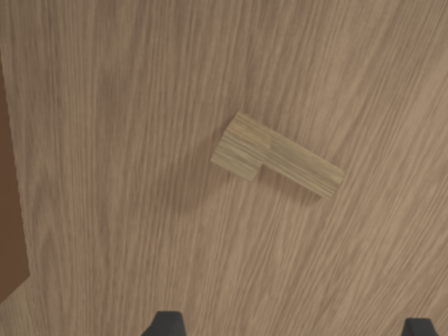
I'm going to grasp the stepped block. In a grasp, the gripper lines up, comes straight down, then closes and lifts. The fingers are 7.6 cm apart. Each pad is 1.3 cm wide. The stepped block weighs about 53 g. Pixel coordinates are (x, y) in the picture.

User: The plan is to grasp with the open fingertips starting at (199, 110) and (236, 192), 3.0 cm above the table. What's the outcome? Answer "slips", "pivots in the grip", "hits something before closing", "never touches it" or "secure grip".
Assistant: slips
